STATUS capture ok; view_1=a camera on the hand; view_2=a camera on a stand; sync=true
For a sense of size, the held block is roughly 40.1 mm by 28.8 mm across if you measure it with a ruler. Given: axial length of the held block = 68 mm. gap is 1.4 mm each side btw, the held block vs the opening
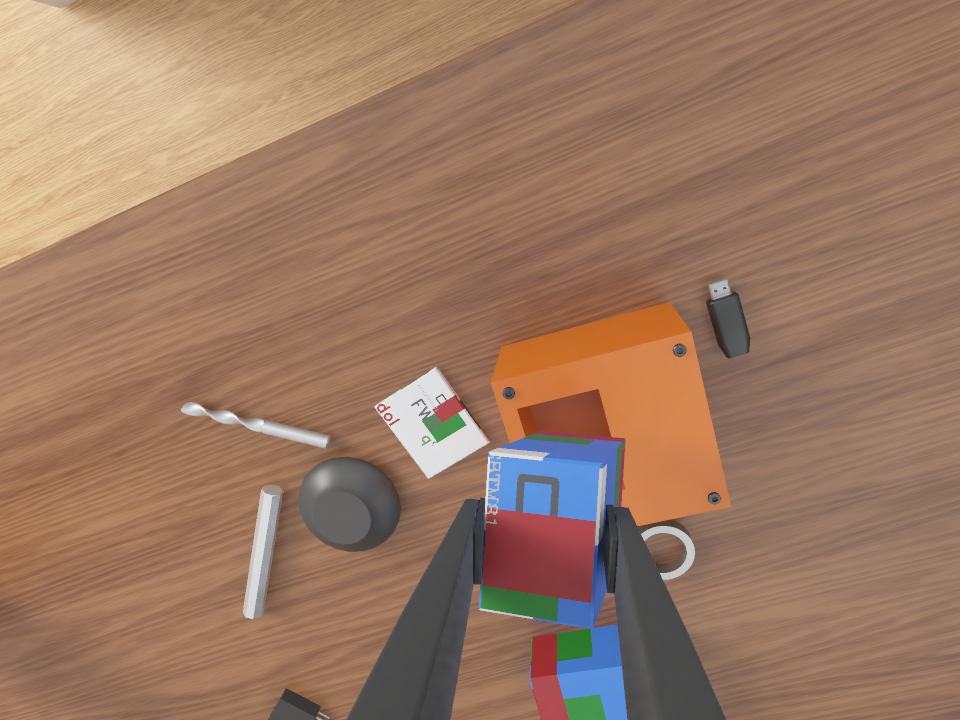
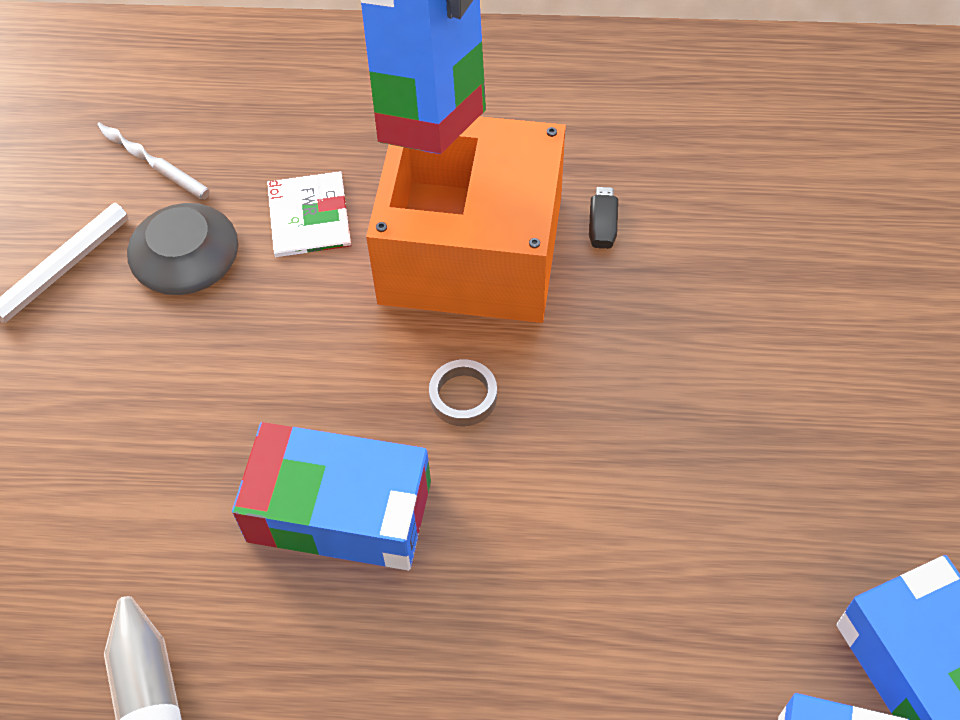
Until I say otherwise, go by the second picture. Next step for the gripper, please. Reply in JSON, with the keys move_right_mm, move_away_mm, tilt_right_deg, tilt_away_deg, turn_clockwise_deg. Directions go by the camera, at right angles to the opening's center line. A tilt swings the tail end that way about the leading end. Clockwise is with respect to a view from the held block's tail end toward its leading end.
{"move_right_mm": -0.8, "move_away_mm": 2.7, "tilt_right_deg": 1, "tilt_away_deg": -21, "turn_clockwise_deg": -17}
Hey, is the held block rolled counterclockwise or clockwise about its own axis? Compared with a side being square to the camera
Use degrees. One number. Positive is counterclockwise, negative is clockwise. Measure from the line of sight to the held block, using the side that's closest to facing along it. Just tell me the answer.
-30
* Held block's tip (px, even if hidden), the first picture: [579, 492]
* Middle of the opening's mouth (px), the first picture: [571, 449]
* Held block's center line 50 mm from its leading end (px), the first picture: [552, 523]
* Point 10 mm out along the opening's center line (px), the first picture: [572, 460]
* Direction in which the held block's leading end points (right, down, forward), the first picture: [0.28, 0.02, 0.96]
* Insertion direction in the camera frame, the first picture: [0.11, -0.30, 0.95]
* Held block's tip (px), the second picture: [432, 127]
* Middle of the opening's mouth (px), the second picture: [434, 171]
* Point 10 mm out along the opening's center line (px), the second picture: [433, 156]
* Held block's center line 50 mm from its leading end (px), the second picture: [422, 8]
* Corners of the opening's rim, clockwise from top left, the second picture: [407, 131], [478, 137], [463, 214], [389, 207]
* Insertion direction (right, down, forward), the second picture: [0.02, 0.52, 0.85]
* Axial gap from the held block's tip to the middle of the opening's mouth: 31 mm
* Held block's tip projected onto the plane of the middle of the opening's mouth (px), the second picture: [436, 176]
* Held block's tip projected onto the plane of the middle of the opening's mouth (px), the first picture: [577, 454]
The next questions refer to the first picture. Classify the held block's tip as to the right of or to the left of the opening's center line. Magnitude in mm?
Right, 2 mm
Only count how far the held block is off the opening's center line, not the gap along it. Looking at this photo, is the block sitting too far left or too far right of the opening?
It's sitting too far right.
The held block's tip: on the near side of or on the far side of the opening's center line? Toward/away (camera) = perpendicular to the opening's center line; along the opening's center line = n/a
Far side
